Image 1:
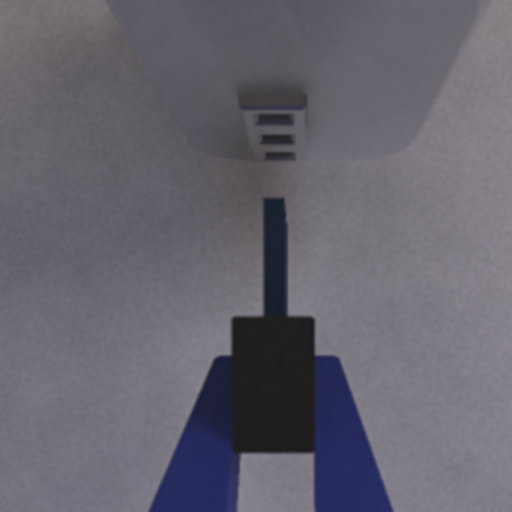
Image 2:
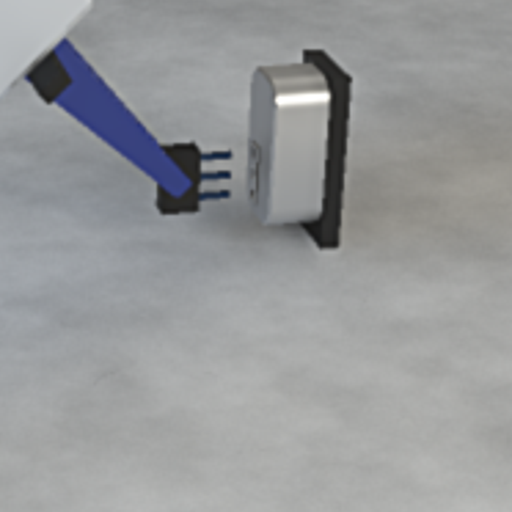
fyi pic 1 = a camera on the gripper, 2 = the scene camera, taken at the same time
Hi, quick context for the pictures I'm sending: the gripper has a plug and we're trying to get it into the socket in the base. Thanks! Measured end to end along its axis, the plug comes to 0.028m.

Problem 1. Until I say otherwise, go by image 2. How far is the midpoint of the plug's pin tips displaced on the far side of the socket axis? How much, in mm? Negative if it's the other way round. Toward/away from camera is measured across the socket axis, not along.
-0.1

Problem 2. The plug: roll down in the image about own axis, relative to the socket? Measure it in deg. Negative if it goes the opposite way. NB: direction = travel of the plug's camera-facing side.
0
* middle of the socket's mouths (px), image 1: (276, 139)
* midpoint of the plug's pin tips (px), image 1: (276, 212)
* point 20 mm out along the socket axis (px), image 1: (276, 307)
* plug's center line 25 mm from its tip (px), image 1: (277, 417)
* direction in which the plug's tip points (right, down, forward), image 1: [0.00, -0.99, -0.10]
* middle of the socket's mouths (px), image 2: (252, 172)
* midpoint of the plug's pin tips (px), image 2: (230, 174)
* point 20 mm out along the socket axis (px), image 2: (201, 177)
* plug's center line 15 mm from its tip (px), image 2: (192, 177)
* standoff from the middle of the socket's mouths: 8.7 mm
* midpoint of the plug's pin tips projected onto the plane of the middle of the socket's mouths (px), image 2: (252, 172)
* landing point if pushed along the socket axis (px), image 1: (276, 139)
